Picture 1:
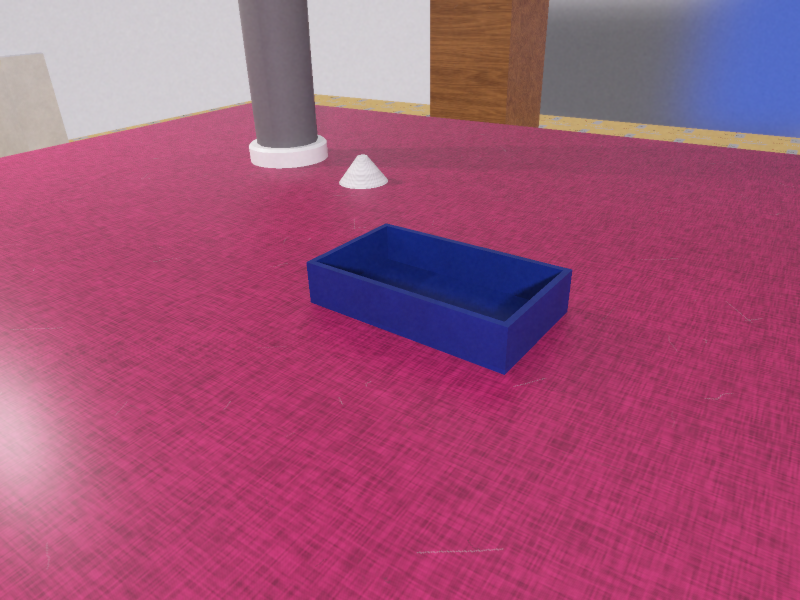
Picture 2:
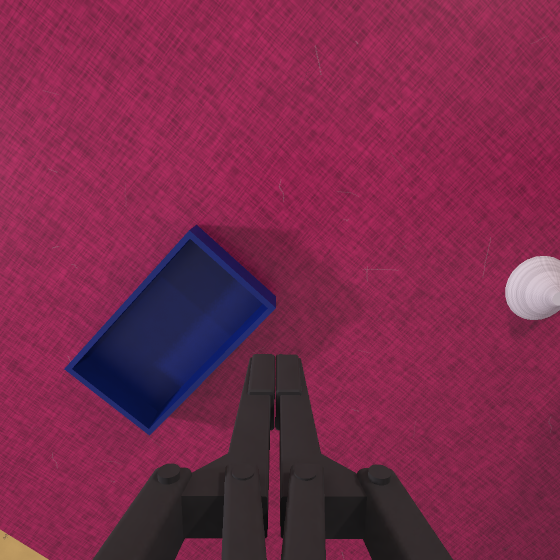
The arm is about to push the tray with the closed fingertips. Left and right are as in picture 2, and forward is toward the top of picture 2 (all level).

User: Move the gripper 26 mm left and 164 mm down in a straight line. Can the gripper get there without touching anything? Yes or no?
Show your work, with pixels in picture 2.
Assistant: Path of the gripper's tip: (275, 371) to (238, 265)
Height above the table: 186 mm to 23 mm
After 161 mm, a finger hits the tray at (236, 275).
Answer: No
